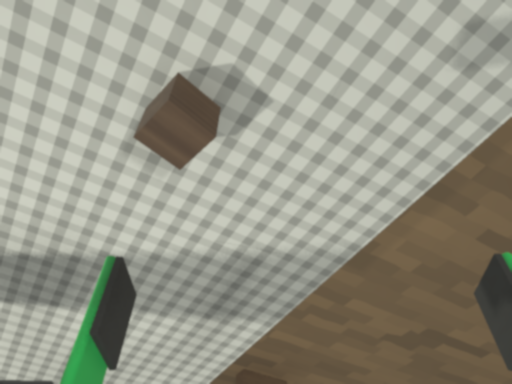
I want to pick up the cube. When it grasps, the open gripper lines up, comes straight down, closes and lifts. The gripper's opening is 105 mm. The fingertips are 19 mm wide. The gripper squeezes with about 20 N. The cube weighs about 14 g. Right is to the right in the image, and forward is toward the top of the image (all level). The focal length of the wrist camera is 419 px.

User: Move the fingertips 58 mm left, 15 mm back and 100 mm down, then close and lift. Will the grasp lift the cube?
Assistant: Yes.

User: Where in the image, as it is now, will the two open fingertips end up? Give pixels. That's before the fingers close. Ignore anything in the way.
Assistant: [71, 134] and [278, 130]

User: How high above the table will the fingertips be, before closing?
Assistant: 22 mm

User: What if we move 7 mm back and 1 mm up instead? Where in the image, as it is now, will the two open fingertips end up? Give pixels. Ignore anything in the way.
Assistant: [134, 292] and [475, 290]

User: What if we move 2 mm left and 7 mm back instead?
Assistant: [127, 289] and [466, 287]

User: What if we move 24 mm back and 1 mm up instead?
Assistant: [144, 322] and [457, 321]
